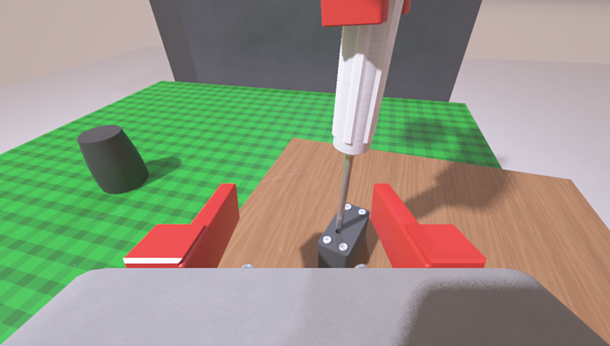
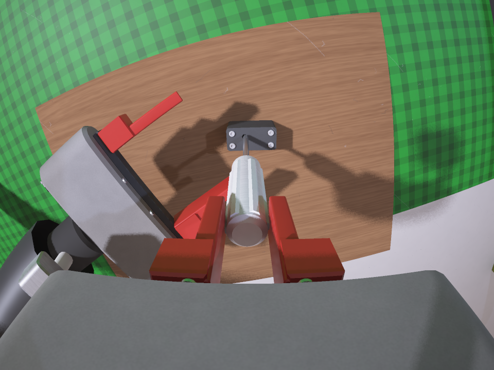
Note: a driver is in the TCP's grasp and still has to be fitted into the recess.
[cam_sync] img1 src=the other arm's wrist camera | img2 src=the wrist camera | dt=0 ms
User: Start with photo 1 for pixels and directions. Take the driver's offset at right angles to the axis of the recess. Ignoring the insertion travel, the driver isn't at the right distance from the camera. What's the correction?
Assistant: Bring it closer to the camera.
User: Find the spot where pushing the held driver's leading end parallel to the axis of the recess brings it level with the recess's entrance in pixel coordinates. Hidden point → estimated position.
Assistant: [338, 229]
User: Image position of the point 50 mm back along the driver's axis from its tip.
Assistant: [347, 173]
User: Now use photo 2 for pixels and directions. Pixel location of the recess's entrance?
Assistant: [244, 136]
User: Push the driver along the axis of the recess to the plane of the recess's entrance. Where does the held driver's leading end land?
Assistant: [245, 135]
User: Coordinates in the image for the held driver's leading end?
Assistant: [245, 136]
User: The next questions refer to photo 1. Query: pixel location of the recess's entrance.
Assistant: [338, 231]
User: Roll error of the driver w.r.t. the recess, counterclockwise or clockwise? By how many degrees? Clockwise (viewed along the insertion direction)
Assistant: Hard to tell from this view: somewhere between 16.0° clockwise and 28.0° counterclockwise. I'd look again from closer, or from another side.
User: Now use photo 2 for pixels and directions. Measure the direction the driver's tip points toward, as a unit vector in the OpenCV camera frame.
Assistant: [-0.01, -0.48, 0.88]
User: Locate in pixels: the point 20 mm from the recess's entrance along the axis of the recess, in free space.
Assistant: [244, 142]
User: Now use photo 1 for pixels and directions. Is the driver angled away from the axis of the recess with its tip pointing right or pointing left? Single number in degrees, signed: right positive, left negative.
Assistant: -2.6
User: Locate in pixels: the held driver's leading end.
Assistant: [338, 226]
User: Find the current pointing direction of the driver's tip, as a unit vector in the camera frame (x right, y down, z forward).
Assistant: [-0.02, 0.78, 0.62]
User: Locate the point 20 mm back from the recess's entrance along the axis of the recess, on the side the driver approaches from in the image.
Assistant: [340, 212]
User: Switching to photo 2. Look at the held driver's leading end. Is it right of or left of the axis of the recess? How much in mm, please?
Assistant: right, 1.2 mm
